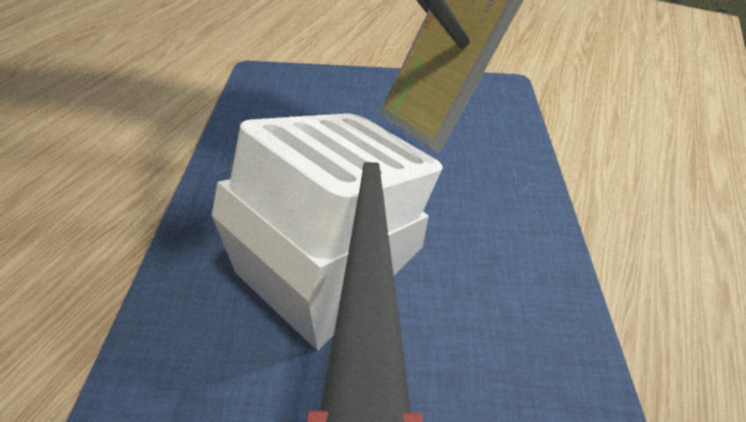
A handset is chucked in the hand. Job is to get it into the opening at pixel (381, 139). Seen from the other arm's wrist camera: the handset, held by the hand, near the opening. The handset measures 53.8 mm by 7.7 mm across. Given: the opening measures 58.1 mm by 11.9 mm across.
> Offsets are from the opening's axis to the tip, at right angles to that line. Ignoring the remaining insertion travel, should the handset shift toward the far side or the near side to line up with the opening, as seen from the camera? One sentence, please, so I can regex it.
It should shift toward the near side.

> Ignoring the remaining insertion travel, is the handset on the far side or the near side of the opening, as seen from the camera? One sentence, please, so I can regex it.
It is on the far side.

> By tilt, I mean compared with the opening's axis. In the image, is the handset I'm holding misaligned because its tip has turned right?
No

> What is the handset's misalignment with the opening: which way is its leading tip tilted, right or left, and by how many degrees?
Left, 6 degrees

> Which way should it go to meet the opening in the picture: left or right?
Left

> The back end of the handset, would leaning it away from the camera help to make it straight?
No

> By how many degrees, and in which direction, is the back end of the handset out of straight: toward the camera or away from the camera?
9°, away from the camera
